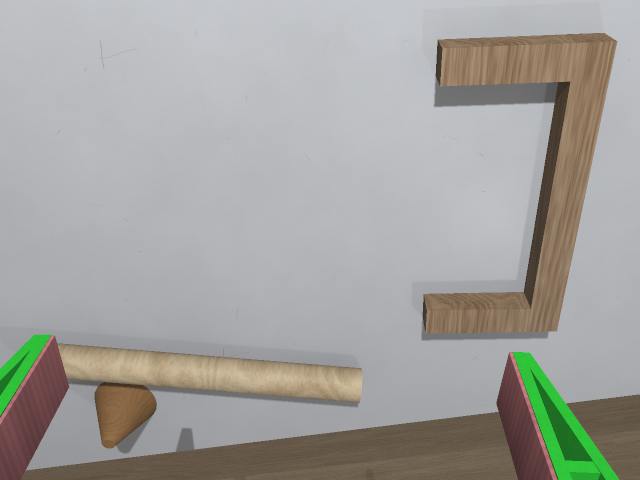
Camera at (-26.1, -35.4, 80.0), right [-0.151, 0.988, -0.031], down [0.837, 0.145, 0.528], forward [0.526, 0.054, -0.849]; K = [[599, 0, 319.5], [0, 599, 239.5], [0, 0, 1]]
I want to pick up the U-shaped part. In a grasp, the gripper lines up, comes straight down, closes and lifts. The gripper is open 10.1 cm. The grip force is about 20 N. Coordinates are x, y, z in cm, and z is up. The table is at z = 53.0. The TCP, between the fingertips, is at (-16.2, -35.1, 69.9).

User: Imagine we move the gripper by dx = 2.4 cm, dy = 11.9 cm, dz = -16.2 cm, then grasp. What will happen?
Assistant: It's held firmly, and lifts cleanly.

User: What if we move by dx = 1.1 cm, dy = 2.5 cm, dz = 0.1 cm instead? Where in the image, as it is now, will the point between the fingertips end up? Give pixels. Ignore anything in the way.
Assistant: (378, 419)

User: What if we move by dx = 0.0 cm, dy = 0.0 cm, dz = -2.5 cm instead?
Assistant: (289, 302)

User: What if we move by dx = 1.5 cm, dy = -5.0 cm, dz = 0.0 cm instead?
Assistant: (65, 386)

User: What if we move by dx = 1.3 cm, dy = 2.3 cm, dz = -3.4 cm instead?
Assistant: (363, 330)

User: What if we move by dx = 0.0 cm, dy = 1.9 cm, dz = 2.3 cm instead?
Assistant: (367, 465)

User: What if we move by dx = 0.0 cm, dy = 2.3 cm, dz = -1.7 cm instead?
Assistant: (374, 333)

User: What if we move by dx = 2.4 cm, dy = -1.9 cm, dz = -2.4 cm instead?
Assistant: (210, 363)
